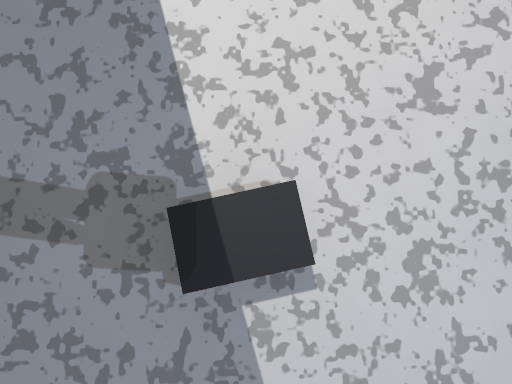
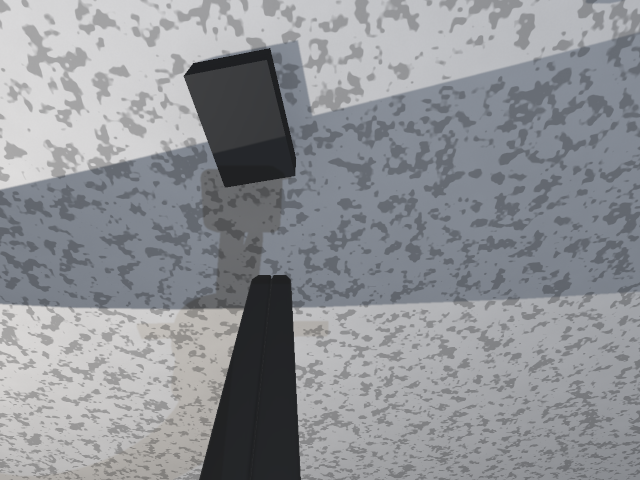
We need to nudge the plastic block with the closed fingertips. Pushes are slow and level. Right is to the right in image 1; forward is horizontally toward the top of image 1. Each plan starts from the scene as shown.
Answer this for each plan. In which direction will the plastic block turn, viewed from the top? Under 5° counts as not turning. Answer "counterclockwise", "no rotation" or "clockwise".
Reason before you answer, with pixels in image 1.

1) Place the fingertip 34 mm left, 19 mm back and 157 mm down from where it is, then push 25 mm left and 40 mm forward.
Center of mass: (241, 236)
Path: (226, 327) to (178, 246)
Looking along the push, its line passes 31 mm left of the center of mass.
Pushing on the left turns it clockwise.
Answer: clockwise

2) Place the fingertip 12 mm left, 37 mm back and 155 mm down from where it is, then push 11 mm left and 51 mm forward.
Center of mass: (241, 236)
Path: (269, 364) to (247, 259)
Looking along the push, its line passes 1 mm right of the center of mass.
That leaves almost no lever to turn it.
Answer: no rotation

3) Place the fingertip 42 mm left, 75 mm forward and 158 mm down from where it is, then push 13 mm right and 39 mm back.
Center of mass: (241, 236)
Path: (212, 146) to (234, 217)
The line of the push goes through the center of mass.
That leaves almost no lever to turn it.
Answer: no rotation

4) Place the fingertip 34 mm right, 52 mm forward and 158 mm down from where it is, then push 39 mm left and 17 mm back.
Center of mass: (241, 236)
Path: (354, 188) to (281, 219)
The line of the push goes through the center of mass.
That leaves almost no lever to turn it.
Answer: no rotation

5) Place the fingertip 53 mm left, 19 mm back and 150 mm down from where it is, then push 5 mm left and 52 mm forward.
Center of mass: (241, 236)
Path: (185, 328) to (179, 222)
Looking along the push, its line passes 31 mm left of the center of mass.
Pushing on the left turns it clockwise.
Answer: clockwise

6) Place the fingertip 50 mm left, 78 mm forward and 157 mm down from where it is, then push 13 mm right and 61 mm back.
Center of mass: (241, 236)
Path: (198, 139) to (221, 253)
Looking along the push, its line passes 12 mm right of the center of mass.
Pushing on the right turns it counterclockwise.
Answer: counterclockwise

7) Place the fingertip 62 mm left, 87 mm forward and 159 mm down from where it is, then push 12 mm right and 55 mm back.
Center of mass: (241, 236)
Path: (176, 124) to (196, 225)
Looking along the push, its line passes 22 mm right of the center of mass.
Pushing on the right turns it counterclockwise.
Answer: counterclockwise

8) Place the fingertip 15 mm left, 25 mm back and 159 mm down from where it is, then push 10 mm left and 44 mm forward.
Center of mass: (241, 236)
Path: (262, 337) to (244, 251)
The line of the push goes through the center of mass.
That leaves almost no lever to turn it.
Answer: no rotation
